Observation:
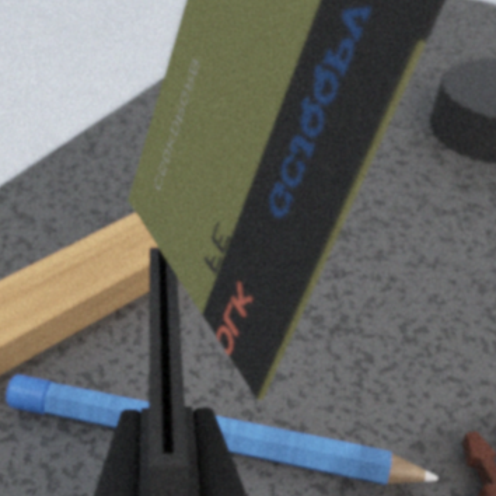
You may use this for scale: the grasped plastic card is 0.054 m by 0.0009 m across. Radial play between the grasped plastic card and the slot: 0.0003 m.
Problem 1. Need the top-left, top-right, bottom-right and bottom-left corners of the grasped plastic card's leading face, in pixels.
(130, 204), (134, 205), (257, 393), (251, 393)
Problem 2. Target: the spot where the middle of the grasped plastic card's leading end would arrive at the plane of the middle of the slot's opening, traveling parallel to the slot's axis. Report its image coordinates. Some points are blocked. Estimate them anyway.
(184, 321)
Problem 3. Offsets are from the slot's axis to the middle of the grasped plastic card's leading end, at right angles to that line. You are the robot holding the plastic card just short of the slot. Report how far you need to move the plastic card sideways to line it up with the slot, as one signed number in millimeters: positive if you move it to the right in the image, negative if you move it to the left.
-3 mm
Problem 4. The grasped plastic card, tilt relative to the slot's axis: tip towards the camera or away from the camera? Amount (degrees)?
1° towards
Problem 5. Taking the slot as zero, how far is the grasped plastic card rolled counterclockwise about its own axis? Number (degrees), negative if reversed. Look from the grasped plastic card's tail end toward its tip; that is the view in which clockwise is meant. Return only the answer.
19
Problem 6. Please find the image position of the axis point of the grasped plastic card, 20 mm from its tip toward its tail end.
(226, 161)
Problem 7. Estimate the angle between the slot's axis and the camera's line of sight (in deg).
57
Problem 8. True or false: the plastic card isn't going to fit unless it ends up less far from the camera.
True
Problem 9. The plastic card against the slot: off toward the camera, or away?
away
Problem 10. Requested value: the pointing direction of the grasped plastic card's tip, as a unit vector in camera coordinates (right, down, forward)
[-0.26, 0.82, 0.52]
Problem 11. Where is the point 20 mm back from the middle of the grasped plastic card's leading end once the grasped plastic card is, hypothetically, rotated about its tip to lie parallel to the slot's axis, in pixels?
(181, 156)
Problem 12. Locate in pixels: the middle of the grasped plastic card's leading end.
(183, 283)
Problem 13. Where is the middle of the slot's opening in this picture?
(164, 332)
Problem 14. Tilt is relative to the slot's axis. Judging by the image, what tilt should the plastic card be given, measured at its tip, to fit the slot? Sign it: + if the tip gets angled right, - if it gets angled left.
18°
